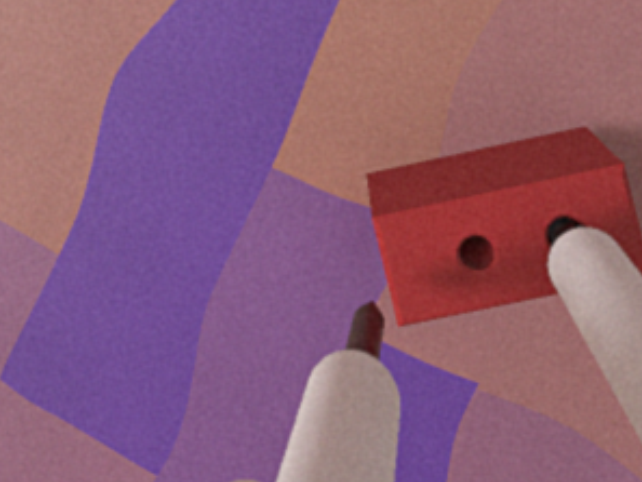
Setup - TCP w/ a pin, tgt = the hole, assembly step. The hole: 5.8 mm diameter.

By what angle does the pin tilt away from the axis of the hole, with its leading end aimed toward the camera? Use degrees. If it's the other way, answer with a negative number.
-8
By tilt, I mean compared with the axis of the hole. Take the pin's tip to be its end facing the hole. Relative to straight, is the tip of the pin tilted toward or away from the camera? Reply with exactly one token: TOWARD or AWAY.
AWAY
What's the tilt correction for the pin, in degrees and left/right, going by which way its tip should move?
6° left
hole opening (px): [477, 254]
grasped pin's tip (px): [372, 303]
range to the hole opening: 15.6 cm
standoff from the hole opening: 8 mm
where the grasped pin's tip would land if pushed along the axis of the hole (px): [369, 277]
